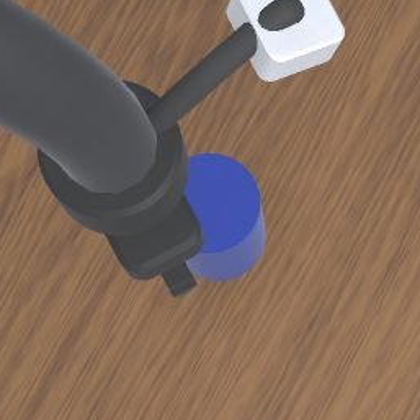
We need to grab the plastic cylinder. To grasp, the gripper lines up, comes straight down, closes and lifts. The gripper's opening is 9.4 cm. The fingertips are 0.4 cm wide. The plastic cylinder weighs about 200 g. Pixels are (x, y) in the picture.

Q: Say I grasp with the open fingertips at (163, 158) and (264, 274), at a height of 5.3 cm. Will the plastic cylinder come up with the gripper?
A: Yes
